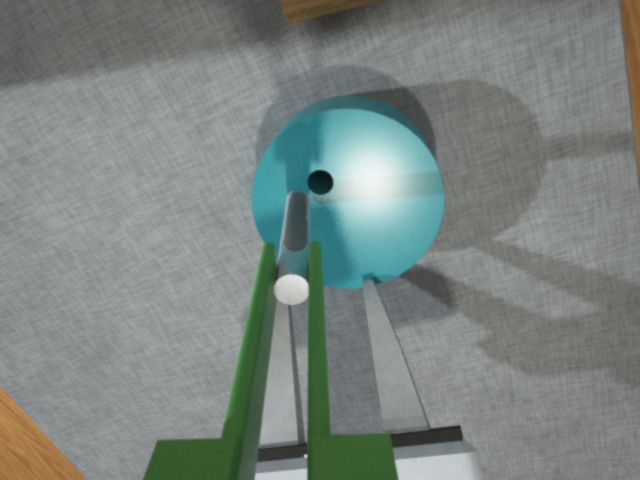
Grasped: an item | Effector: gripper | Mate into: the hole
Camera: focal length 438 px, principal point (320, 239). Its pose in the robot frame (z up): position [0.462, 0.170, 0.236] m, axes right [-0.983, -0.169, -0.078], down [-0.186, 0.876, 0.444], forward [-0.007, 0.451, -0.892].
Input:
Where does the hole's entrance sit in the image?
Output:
(320, 182)
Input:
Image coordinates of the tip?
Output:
(298, 199)
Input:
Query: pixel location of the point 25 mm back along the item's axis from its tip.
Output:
(296, 218)
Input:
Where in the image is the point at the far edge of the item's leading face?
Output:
(295, 209)
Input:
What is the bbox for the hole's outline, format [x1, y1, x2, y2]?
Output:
[307, 169, 333, 195]
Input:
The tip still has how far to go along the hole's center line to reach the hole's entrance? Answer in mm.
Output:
7.1 mm
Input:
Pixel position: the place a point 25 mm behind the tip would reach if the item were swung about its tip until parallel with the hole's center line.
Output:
(291, 218)
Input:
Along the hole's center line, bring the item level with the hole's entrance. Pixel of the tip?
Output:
(299, 195)
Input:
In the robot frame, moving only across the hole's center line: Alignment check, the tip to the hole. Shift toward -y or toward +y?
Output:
-y
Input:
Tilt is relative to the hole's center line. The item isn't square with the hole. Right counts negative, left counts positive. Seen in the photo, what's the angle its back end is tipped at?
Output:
-5°
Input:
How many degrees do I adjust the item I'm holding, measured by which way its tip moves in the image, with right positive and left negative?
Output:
5°
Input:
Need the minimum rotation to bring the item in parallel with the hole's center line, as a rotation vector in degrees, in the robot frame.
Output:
[-1, 6, 0]
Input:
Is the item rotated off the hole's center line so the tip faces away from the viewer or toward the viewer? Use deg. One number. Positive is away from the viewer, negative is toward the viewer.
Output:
2
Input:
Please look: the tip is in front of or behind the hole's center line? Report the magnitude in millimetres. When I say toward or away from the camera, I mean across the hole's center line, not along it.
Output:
10.3 mm behind
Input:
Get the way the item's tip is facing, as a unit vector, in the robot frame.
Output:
[0.10, 0.03, -1.00]
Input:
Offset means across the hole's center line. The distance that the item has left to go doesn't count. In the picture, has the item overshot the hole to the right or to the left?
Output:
It has overshot to the left.
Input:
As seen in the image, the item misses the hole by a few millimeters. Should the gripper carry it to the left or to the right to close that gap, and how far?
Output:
To the right, 8.8 mm
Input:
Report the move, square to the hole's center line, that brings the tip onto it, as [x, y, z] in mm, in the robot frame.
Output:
[-9.9, -9.2, 0.0]
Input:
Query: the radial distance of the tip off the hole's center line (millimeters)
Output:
13.5
